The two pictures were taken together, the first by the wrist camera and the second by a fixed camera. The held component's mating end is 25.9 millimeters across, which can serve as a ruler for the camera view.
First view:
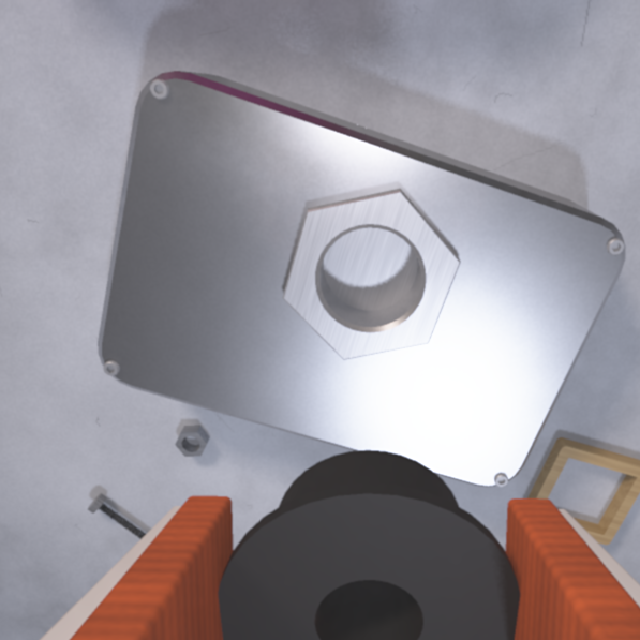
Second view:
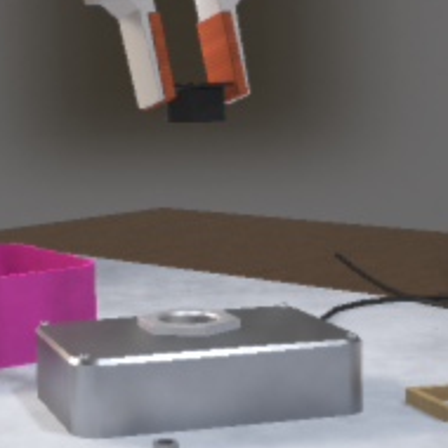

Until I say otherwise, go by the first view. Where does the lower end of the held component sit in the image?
(368, 531)

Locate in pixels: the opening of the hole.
(370, 280)

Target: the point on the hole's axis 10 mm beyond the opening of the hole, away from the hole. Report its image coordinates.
(370, 291)

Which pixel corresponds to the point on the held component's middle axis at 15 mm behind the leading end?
(369, 610)

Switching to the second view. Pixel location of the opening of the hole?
(188, 317)

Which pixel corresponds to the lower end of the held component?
(196, 121)

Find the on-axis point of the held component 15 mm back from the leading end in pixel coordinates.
(195, 87)

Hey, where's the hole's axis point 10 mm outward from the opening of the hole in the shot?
(187, 295)

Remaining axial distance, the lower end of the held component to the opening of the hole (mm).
88.6 mm

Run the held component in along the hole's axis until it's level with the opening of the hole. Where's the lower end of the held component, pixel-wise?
(202, 321)

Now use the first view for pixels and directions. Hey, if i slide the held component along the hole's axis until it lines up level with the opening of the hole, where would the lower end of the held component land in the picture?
(369, 321)

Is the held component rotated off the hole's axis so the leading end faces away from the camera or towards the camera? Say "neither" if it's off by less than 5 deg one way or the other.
neither

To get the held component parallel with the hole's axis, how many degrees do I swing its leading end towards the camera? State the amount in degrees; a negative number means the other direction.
1

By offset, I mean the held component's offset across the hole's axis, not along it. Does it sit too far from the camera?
Yes.

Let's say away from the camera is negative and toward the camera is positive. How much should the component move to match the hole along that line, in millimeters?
+11.1 mm
